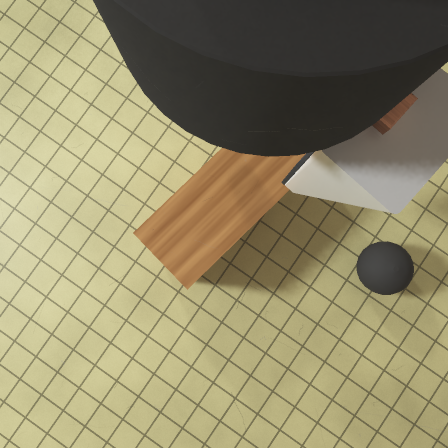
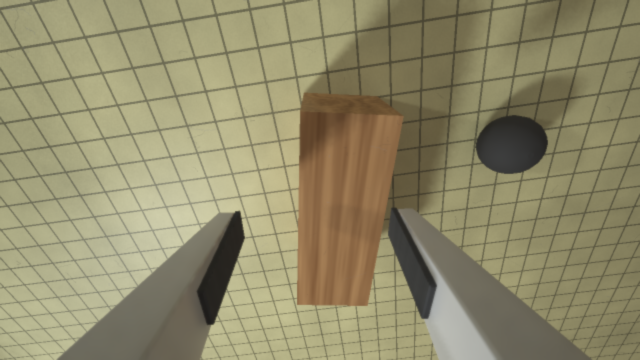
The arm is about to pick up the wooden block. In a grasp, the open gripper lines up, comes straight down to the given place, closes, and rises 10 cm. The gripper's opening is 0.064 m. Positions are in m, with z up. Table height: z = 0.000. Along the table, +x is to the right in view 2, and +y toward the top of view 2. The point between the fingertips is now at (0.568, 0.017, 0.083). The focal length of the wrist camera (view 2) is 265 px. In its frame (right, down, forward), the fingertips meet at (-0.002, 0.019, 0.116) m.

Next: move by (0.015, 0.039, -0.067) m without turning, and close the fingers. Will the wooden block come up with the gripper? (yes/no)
yes

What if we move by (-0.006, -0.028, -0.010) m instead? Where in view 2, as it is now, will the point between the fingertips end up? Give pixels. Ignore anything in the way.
(305, 256)

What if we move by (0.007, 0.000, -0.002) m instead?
(332, 219)

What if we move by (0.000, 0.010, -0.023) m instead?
(315, 179)

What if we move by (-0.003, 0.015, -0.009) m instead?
(309, 182)
